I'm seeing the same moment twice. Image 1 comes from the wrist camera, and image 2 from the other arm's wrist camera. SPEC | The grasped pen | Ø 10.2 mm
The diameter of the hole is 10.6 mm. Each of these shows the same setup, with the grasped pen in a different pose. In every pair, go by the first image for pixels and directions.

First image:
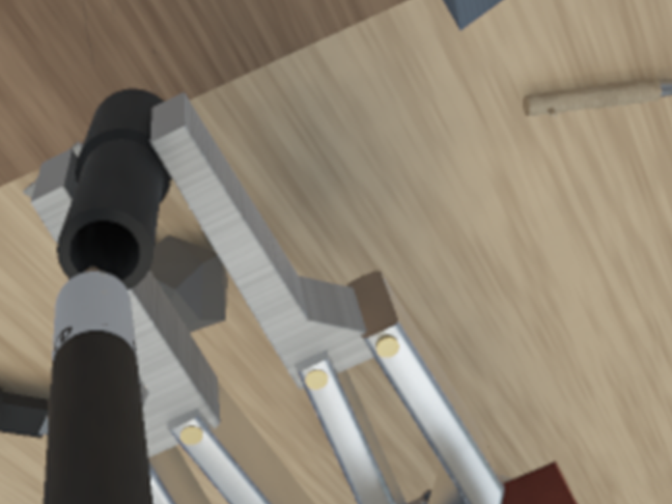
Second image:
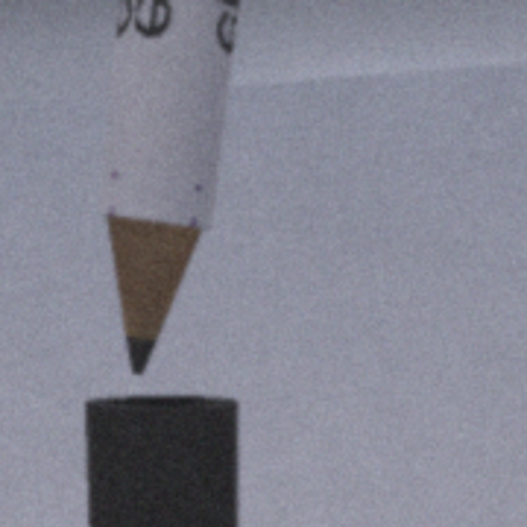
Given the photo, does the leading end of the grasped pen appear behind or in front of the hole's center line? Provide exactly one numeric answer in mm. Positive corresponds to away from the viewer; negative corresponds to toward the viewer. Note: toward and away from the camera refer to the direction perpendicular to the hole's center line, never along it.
2.0
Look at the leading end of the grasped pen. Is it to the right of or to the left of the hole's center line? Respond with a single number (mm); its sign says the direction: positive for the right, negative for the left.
-1.1
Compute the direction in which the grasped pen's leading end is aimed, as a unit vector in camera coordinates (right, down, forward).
[-0.17, -0.32, 0.93]

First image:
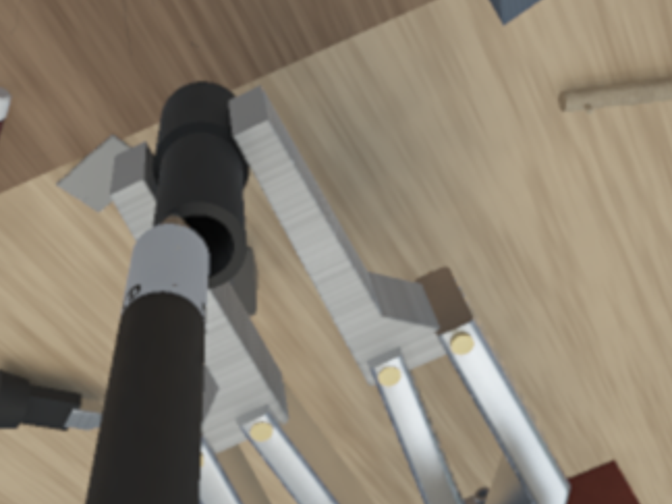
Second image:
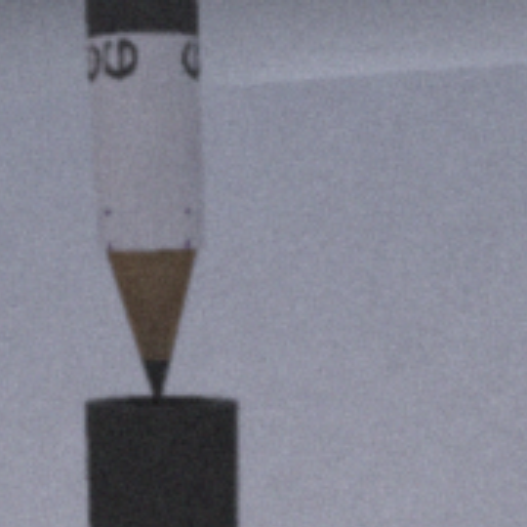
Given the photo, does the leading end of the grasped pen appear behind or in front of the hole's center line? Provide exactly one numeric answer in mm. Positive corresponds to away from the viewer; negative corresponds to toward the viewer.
-4.8
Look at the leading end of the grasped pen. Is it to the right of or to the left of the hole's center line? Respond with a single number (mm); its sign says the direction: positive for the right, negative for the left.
-3.7
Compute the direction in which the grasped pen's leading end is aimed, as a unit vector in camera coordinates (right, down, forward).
[-0.03, -0.42, 0.91]

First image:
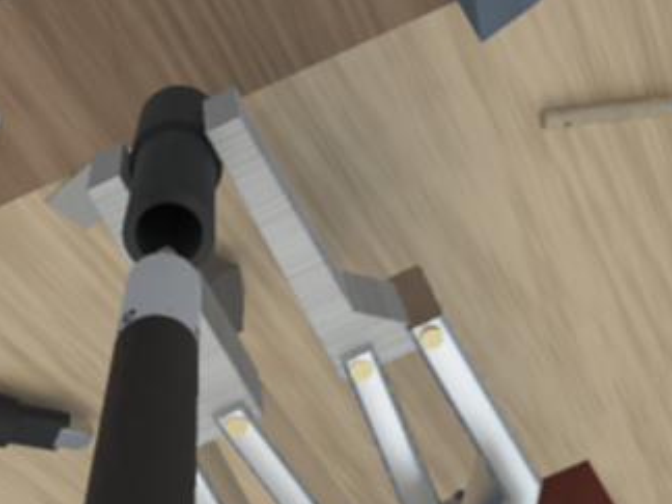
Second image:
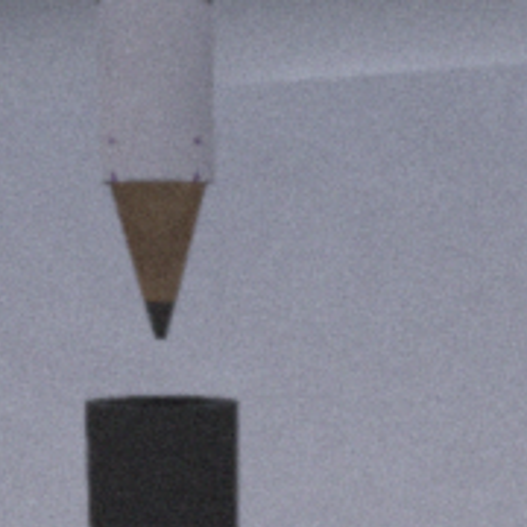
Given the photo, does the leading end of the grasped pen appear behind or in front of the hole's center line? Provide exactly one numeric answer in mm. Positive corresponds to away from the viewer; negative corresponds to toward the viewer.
0.0
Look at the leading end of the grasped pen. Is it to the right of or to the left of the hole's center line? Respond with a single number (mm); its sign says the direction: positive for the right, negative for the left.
0.0
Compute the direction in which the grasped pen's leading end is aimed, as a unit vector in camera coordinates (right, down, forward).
[-0.05, -0.36, 0.93]

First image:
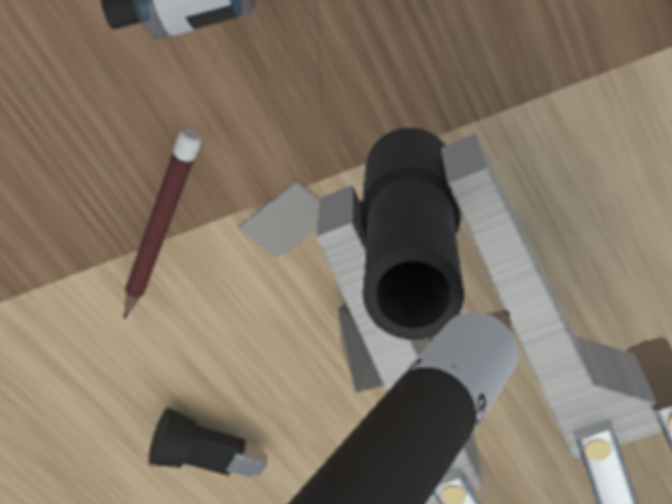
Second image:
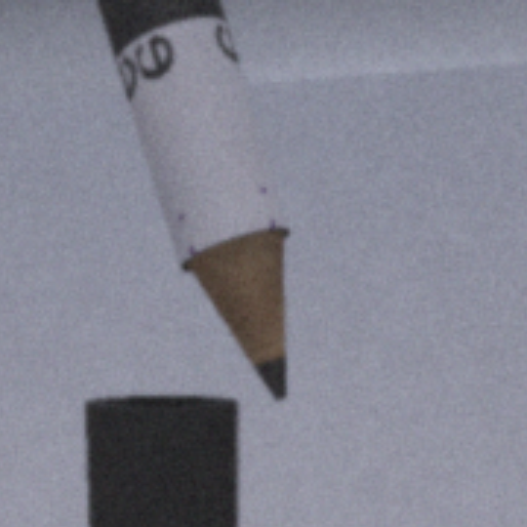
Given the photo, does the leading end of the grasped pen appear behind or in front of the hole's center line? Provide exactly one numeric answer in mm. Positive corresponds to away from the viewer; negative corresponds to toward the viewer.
4.0
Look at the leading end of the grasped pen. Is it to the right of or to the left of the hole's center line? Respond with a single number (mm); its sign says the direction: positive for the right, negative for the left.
12.5
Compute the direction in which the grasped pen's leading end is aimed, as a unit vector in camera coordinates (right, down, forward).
[0.47, -0.26, 0.84]
